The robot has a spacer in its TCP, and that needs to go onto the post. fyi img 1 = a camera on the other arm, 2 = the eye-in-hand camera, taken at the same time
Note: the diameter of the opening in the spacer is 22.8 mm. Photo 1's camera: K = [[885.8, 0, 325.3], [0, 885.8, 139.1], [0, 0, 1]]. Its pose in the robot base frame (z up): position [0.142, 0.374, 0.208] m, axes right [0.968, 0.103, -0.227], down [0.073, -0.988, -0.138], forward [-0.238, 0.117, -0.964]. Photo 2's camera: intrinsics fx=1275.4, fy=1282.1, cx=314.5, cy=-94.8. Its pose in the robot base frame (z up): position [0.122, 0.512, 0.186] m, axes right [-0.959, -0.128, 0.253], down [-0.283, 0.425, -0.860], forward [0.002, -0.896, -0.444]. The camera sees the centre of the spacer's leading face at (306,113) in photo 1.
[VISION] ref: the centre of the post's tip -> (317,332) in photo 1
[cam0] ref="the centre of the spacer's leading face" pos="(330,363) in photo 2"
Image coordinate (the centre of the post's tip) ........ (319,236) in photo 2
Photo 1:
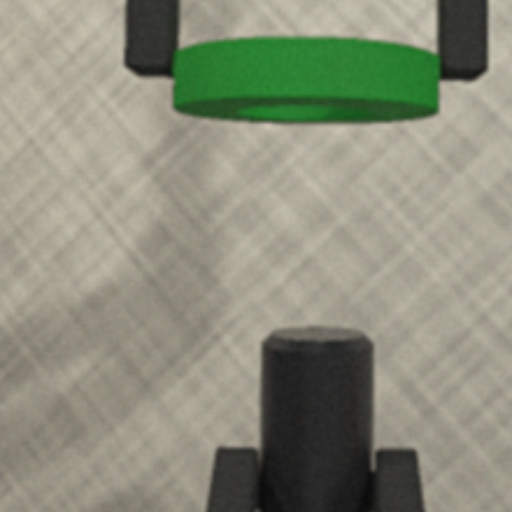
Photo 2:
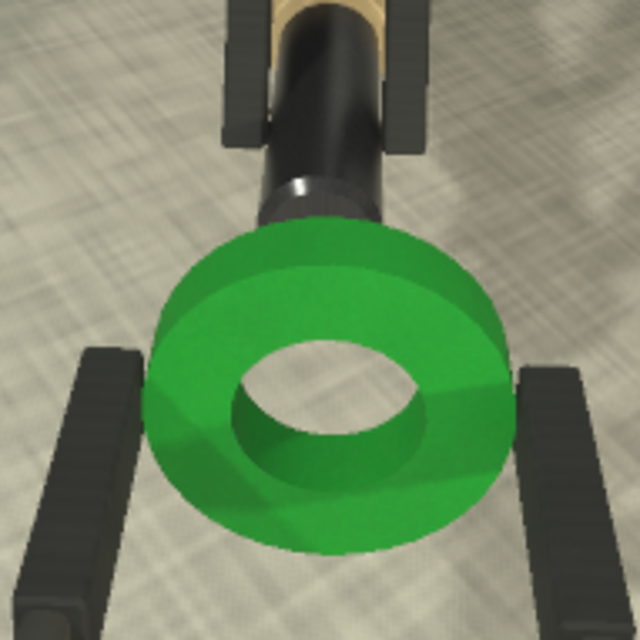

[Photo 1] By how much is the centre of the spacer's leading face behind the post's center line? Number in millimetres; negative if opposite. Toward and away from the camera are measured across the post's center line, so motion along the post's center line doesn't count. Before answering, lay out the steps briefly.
Photo 1: leading end at (306,113), post at (317,332)
Photo 2: leading end at (330,363), post at (319,236)
Let g be the gap along the axis, d the offset away from photo 1's camera, and s the offset to the right in photo 1
s ≈ -2.3 mm
In photo 1 it looks 35.2 mm out along the axis: 0.99 g + 0.14 d = 35.2
In photo 2 it looks 14.9 mm out along the axis: 0.61 g + 0.8 d + 0.02 s = 14.9
Solving: g = 36.9 mm, d = -9.4 mm
Final answer: -9.4
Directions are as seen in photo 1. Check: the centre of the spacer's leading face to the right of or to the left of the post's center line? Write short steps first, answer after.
Leading end at (306,113), post at (317,332)
Gap along the axis ≈ 37.0 mm
Pushed straight on, it lands at (303,341)
Its miss has a component of 13.9 px to the left
Scale that way ≈ 5.99 px/mm
Offset = 13.9 / 5.99 = 2.3 mm
Final answer: Left
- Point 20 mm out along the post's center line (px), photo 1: (319,216)
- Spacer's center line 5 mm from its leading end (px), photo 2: (329,393)
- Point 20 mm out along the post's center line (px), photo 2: (314,328)
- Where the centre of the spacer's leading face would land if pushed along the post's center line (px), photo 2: (335,185)
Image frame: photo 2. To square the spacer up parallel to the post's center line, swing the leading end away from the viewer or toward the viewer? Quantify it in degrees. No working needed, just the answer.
0°
